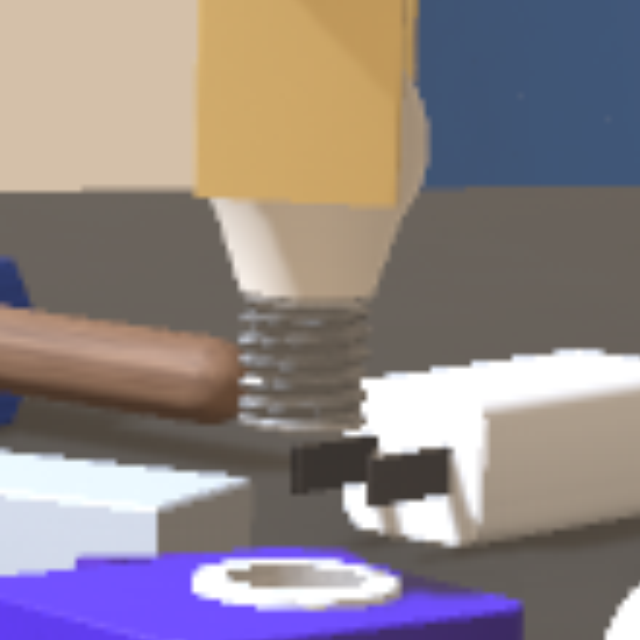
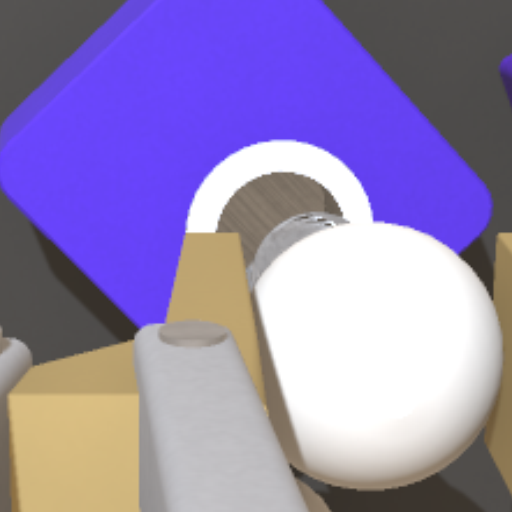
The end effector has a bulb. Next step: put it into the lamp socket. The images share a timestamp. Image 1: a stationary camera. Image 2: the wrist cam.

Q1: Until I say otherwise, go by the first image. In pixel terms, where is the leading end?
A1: (302, 424)

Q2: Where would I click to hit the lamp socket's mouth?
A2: (296, 577)

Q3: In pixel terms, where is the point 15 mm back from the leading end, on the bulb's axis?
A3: (306, 280)

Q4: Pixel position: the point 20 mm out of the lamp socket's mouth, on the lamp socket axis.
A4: (302, 388)

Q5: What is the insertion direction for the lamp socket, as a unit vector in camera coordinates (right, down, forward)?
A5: [-0.04, 0.97, 0.26]

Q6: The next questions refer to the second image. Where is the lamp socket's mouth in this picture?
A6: (280, 236)

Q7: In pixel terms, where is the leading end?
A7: (312, 272)

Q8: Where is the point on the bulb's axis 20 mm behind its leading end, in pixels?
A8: (348, 326)

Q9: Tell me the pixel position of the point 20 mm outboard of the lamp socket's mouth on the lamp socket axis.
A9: (309, 282)

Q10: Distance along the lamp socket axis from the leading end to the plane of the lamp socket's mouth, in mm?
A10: 16.1 mm

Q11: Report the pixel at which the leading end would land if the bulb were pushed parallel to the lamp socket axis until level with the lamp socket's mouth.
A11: (289, 236)

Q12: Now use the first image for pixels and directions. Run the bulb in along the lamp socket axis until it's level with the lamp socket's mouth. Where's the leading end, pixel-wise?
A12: (297, 575)

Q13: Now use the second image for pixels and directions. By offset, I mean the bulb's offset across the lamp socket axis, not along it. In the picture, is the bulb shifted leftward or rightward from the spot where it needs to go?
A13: It's shifted rightward.

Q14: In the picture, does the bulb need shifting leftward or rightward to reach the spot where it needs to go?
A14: It needs shifting leftward.
